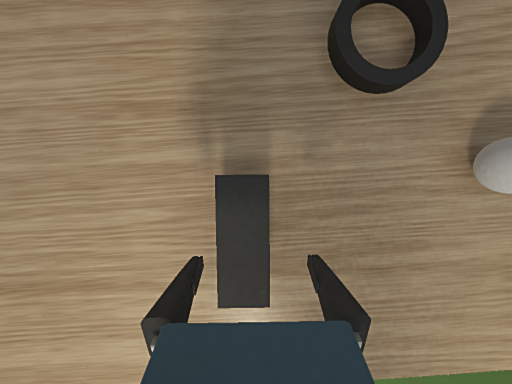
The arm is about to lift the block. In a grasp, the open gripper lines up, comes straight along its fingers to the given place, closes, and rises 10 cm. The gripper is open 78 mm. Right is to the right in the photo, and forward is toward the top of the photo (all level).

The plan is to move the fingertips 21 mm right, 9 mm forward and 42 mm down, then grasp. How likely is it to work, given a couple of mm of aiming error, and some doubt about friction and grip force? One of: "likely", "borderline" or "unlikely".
unlikely

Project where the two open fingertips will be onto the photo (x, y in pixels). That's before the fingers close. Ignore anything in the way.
[235, 235] and [319, 234]

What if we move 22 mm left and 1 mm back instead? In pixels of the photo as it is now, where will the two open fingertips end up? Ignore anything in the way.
[174, 262] and [278, 260]

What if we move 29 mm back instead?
[204, 298] and [306, 296]

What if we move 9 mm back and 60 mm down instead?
[216, 248] and [293, 247]

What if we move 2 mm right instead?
[206, 260] and [310, 259]

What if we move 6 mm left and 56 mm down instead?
[209, 241] and [288, 239]

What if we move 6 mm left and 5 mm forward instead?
[195, 254] and [299, 253]

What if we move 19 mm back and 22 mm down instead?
[209, 273] and [301, 271]

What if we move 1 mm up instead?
[203, 261] and [307, 259]
